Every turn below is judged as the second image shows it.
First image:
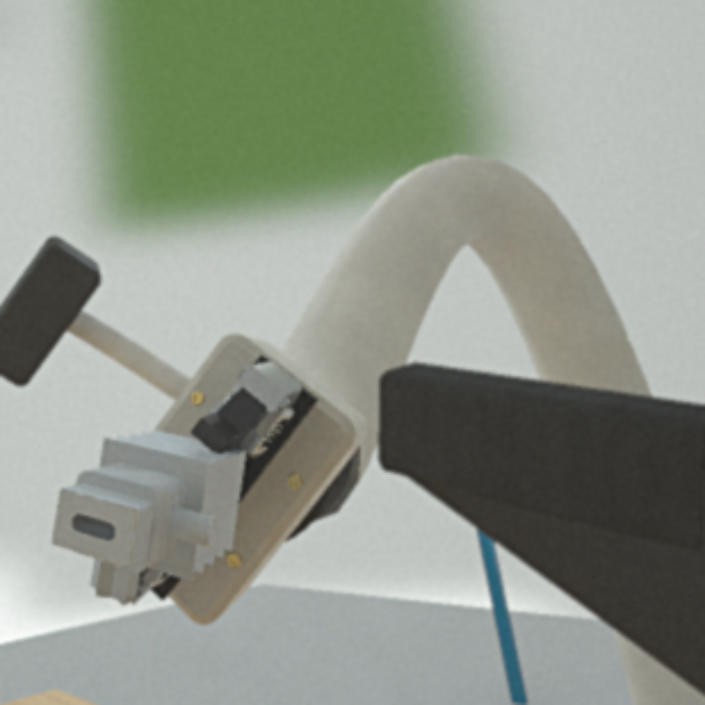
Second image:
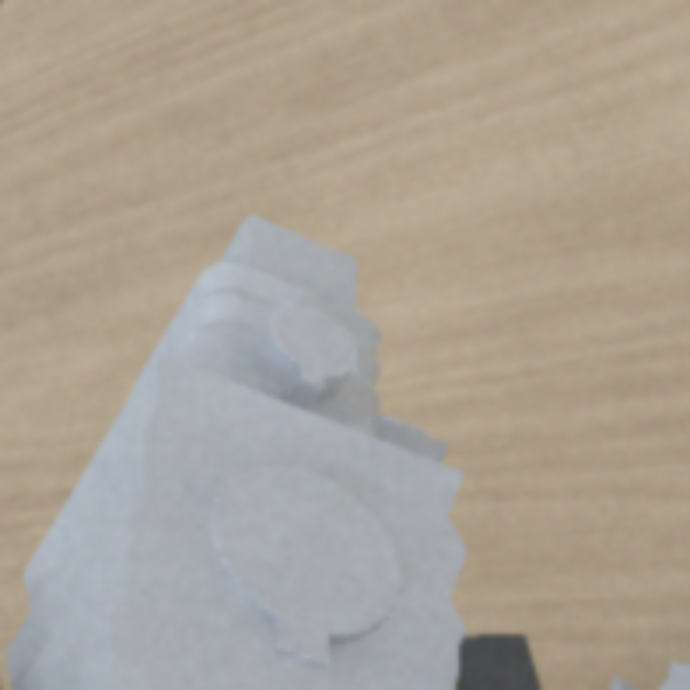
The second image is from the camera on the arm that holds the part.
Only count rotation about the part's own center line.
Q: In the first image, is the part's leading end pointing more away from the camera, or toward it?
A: toward

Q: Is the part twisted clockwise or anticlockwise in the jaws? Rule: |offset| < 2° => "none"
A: clockwise
